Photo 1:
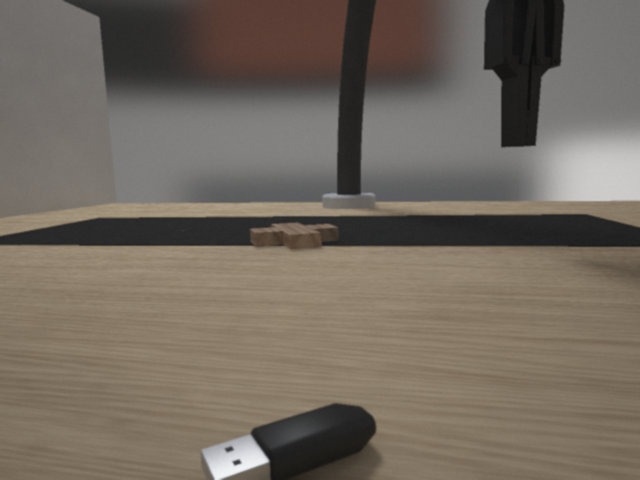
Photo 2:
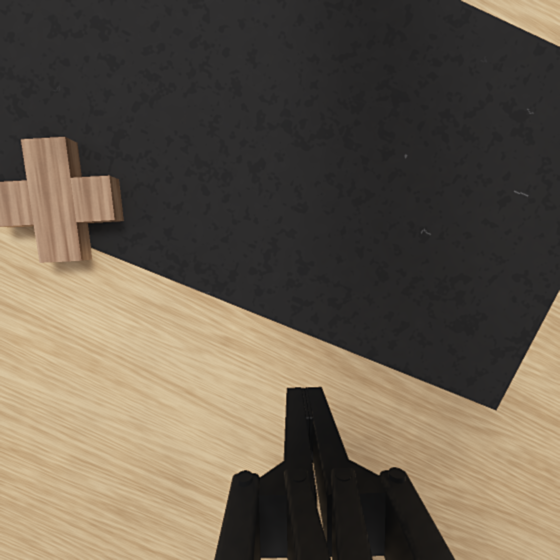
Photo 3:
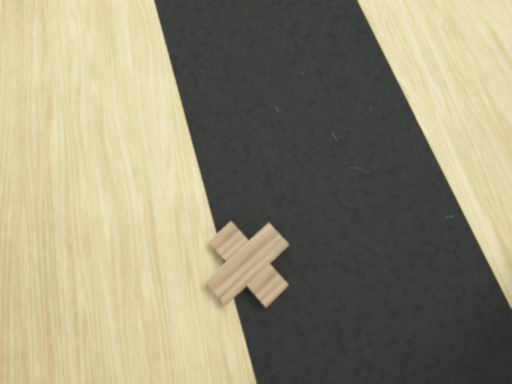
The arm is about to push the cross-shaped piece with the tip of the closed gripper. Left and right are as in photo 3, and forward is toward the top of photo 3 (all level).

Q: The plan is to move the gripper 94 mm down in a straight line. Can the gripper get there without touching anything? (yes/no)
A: no
